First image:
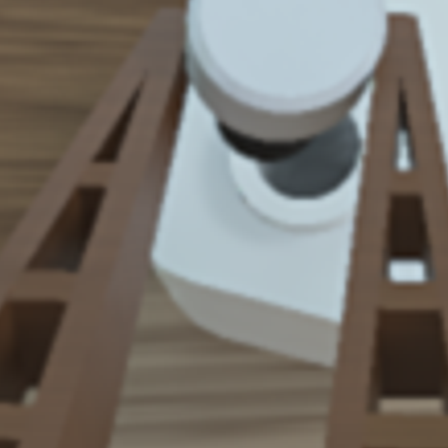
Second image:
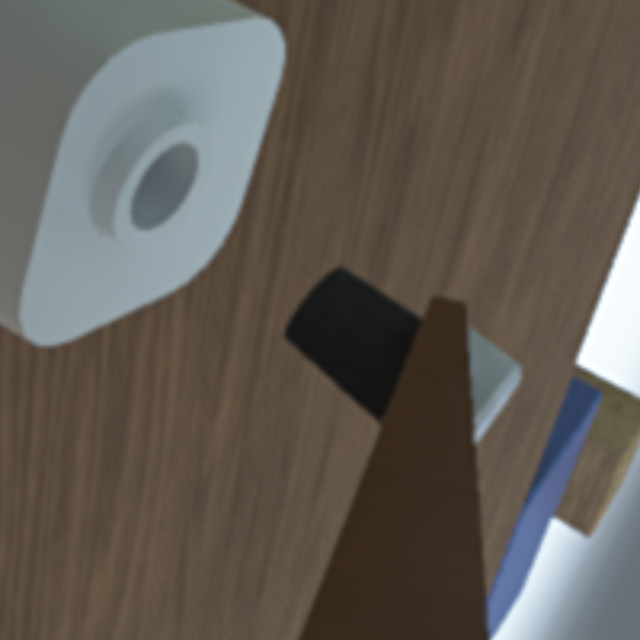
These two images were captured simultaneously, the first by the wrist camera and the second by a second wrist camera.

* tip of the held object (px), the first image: [268, 110]
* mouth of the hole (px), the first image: [307, 146]
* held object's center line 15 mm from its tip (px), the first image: [279, 57]
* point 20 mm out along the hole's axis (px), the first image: [290, 84]
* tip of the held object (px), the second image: [314, 302]
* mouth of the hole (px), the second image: [165, 186]
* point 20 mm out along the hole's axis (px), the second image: [288, 254]
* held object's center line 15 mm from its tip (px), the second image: [410, 376]
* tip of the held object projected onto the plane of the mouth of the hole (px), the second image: [133, 200]
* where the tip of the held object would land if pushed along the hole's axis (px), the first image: [294, 196]

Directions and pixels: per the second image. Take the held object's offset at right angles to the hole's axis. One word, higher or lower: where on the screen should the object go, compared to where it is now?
higher

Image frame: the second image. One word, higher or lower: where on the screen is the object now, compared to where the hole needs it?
lower

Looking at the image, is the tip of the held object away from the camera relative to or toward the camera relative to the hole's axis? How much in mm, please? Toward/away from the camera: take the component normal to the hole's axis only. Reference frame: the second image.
toward, 5 mm

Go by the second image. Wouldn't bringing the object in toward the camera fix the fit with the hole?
No

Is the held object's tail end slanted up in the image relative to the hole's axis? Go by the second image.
no

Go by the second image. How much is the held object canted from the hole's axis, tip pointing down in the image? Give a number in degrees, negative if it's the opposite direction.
-8

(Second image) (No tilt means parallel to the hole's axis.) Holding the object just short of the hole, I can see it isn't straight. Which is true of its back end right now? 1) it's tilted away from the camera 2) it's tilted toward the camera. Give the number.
1

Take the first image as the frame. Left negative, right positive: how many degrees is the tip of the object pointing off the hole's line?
-10°

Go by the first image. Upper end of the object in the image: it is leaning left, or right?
right
